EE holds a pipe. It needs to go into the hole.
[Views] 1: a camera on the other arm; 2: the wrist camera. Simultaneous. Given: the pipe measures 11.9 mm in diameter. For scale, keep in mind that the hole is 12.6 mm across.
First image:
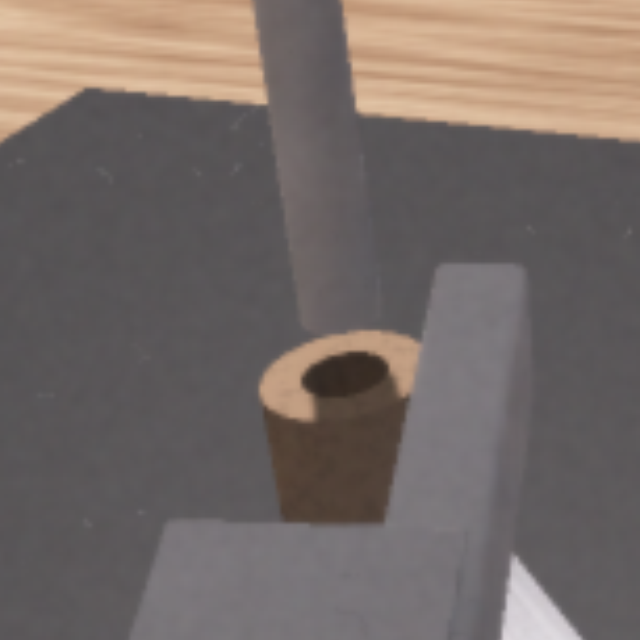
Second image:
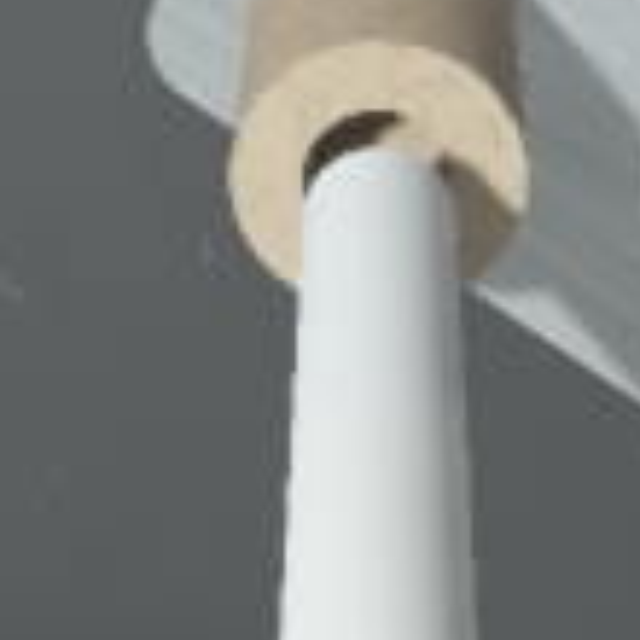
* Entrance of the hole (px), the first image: (345, 374)
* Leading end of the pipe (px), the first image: (341, 314)
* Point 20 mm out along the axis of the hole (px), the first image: (324, 249)
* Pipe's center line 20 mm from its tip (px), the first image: (323, 187)
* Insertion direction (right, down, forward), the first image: [0.09, 0.94, 0.32]
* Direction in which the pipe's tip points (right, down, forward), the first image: [0.08, 0.95, 0.31]
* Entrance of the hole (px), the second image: (378, 180)
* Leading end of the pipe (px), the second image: (379, 216)
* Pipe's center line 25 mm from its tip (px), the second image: (379, 370)
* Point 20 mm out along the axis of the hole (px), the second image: (375, 295)
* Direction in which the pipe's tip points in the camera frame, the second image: [0.02, -0.53, 0.85]
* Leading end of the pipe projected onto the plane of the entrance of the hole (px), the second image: (380, 167)
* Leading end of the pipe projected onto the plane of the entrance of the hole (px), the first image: (350, 370)
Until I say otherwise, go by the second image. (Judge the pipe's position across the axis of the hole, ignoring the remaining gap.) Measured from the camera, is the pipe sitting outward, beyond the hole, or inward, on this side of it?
Inward
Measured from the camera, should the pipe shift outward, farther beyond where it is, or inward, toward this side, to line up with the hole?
Outward
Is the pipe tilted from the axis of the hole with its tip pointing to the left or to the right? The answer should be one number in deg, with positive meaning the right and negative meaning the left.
-0.5
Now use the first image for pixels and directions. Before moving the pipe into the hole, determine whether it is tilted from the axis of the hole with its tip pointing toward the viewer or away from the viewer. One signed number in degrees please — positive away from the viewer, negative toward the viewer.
-0.2
